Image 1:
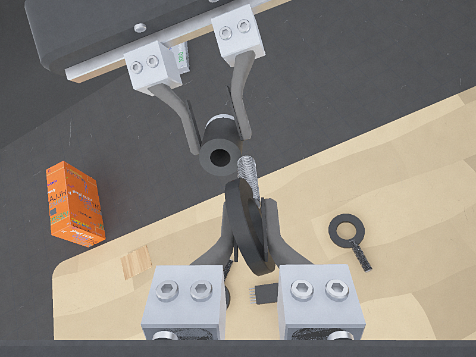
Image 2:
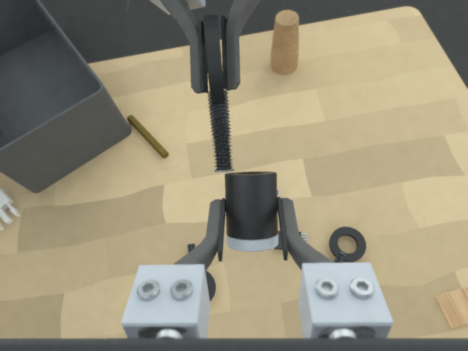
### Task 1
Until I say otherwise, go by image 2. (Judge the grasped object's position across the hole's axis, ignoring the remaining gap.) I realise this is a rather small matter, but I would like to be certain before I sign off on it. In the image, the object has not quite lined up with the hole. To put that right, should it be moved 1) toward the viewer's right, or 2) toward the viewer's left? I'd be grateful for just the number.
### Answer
1
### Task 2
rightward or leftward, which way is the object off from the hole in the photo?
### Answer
leftward
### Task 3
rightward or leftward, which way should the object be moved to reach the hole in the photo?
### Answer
rightward
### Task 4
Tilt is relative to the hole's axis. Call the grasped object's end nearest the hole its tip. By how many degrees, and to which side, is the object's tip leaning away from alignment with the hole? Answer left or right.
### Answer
3.1 degrees, right
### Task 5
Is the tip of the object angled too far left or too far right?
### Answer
Too far right
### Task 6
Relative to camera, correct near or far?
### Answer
Near
